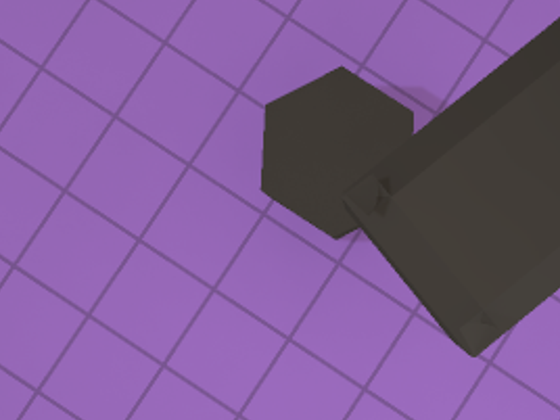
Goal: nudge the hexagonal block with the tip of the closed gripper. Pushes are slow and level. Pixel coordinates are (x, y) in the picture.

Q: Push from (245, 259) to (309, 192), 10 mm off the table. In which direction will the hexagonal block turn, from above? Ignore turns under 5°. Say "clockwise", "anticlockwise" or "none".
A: none
